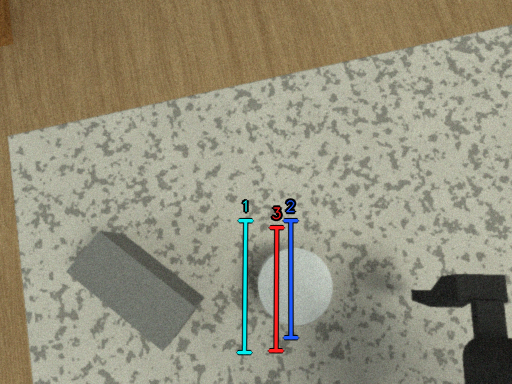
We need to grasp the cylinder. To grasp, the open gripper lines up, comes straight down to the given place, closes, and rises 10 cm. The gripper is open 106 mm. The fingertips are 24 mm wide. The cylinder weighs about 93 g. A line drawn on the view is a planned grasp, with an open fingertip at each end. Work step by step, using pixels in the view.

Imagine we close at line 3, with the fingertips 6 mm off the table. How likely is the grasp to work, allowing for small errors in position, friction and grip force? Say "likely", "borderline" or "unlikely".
Open fingertips: (276, 350) and (276, 227)
Way in: clear.
The fingers overlap it by 31 mm from their tips.
Width at the pads: 58 mm
Once gripped, the pads press on it about 5° from head-on.
Weight: about 93 g
Center of mass: (292, 283), 14 mm horizontally from the middle of where it's gripped
The pads can hold that.
Answer: likely
